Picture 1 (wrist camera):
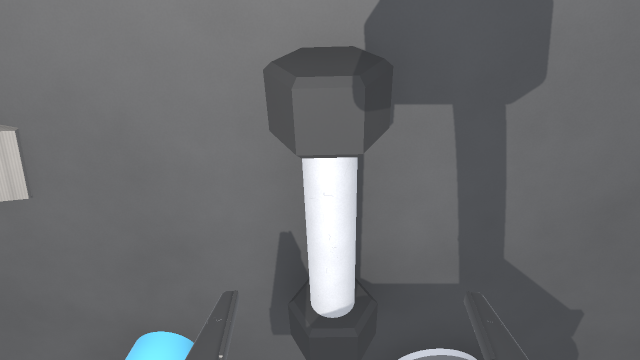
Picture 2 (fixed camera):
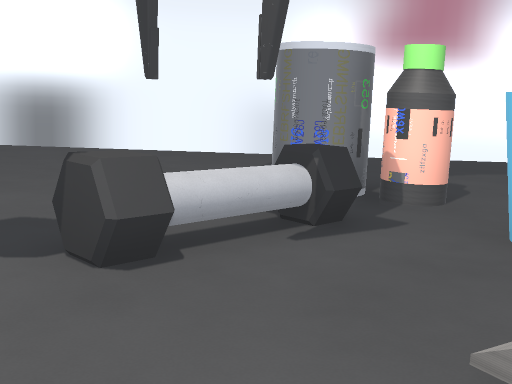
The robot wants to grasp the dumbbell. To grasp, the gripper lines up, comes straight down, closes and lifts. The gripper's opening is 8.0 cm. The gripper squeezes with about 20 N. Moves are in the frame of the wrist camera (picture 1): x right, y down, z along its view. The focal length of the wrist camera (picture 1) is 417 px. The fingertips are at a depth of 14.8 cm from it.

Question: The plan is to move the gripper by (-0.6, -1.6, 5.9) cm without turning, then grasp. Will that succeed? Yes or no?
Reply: Yes

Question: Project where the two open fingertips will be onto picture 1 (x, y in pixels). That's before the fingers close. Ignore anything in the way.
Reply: (249, 230) and (410, 230)

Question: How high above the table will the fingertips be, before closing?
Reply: 1.8 cm

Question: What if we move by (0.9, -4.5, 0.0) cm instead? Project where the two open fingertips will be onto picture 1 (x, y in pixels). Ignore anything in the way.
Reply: (263, 167) and (489, 168)

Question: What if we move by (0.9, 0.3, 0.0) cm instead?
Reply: (264, 302) and (490, 303)

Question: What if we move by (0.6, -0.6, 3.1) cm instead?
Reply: (266, 261) and (453, 261)

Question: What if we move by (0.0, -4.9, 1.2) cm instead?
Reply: (244, 158) and (453, 158)
